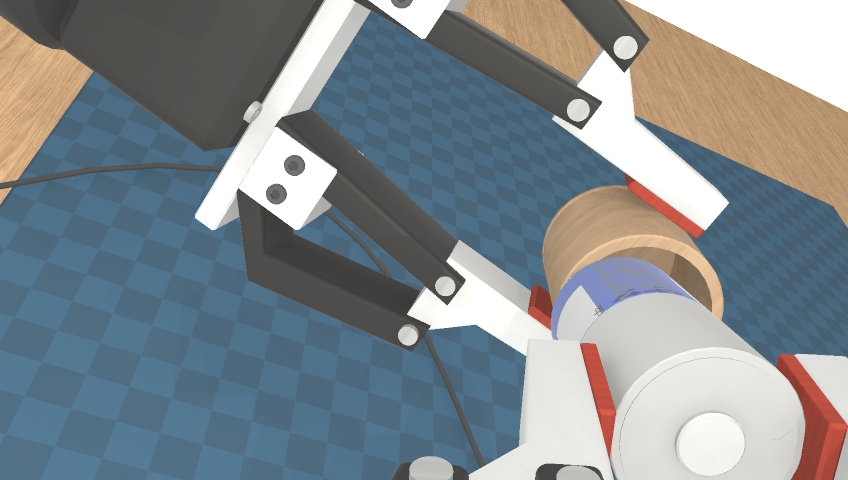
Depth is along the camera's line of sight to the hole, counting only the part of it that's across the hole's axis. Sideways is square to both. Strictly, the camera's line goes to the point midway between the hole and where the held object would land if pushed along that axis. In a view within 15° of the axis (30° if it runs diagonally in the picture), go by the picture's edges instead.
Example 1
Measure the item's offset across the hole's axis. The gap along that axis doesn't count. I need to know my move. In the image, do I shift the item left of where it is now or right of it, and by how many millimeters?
Right of it, 5 mm

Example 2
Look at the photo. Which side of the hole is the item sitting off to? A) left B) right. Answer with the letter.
A

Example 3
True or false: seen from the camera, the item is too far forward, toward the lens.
True

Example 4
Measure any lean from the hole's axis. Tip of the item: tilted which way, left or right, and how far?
6° to the left

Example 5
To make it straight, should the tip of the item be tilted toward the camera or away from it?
The tip should be tilted 6° toward the camera.

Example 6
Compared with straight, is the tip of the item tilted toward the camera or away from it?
The tip is tilted 6° away from the camera.

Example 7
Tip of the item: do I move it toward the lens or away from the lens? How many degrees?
Toward the lens, 6°
